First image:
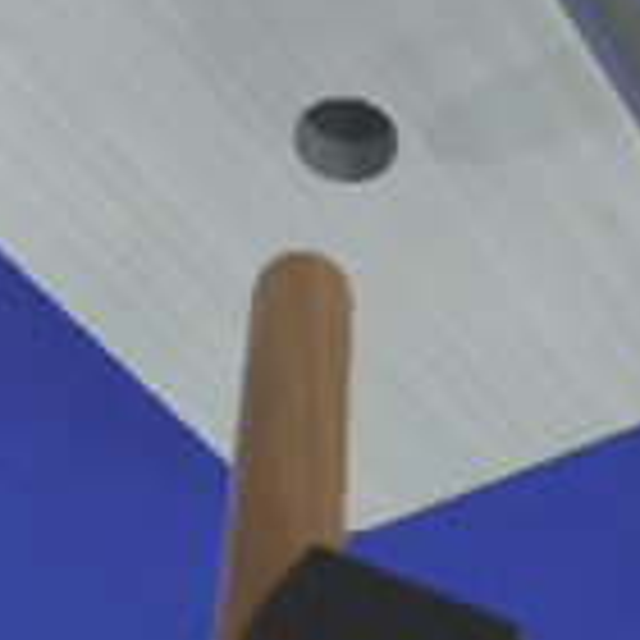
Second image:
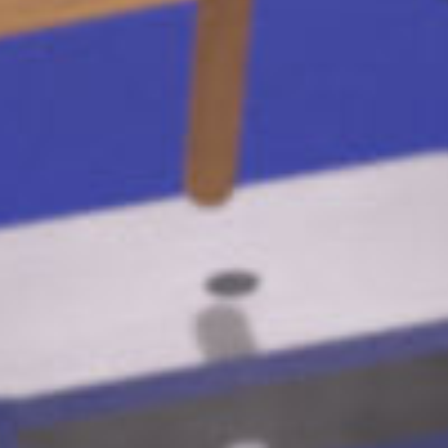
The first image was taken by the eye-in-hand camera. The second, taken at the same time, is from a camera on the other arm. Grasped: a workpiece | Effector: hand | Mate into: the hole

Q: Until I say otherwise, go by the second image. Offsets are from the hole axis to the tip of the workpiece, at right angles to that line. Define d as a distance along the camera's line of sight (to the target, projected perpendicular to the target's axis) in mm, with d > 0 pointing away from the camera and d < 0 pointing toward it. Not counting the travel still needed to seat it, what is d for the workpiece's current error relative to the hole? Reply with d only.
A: 4.0
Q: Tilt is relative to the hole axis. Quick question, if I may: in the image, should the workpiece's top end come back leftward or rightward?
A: It should come back 9° leftward.
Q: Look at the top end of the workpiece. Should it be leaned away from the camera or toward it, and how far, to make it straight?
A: Away from the camera, 5 degrees
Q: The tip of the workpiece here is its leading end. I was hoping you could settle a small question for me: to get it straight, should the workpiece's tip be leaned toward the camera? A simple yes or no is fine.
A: Yes
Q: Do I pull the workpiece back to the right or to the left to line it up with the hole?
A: right
